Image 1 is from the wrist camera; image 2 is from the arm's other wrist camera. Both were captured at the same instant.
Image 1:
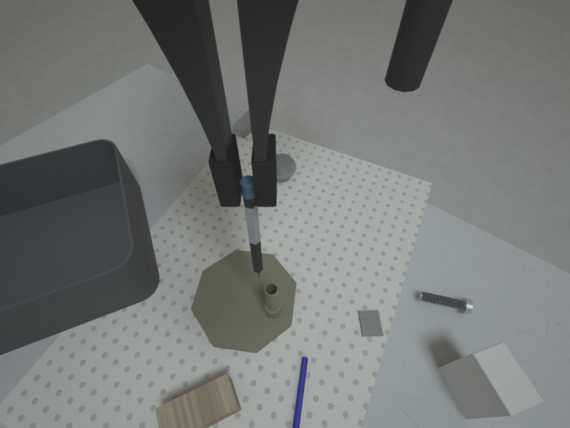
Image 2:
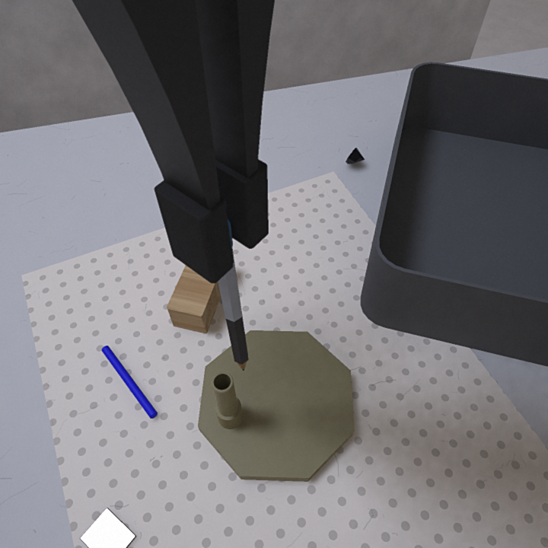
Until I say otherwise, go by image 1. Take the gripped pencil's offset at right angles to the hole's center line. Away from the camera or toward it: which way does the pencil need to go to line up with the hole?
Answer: toward

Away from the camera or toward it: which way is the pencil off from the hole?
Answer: away

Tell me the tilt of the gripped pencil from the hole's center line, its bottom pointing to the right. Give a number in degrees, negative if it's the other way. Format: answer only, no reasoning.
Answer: -1

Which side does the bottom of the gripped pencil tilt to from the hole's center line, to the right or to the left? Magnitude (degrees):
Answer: Left, 1°

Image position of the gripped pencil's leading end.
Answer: [258, 276]

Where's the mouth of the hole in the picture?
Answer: [271, 289]

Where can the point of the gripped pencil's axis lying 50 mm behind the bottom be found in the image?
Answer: [255, 247]

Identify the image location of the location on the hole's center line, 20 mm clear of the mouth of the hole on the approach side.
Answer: [270, 279]

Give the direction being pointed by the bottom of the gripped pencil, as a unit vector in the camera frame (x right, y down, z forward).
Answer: [-0.02, 0.57, 0.82]

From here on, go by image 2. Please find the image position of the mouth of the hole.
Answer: [222, 381]

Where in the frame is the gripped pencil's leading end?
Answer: [243, 370]

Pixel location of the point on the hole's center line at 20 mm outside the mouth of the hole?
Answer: [218, 366]

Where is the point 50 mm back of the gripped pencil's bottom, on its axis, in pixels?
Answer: [235, 325]

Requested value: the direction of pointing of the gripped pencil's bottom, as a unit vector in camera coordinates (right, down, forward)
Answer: [0.02, 0.56, 0.83]

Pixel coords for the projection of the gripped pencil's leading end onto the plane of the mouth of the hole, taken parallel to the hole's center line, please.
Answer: [244, 376]

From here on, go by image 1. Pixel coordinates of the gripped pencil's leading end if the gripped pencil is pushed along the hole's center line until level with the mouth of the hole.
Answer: [259, 280]

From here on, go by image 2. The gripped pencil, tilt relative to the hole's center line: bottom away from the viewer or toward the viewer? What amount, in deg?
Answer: Away, 1°
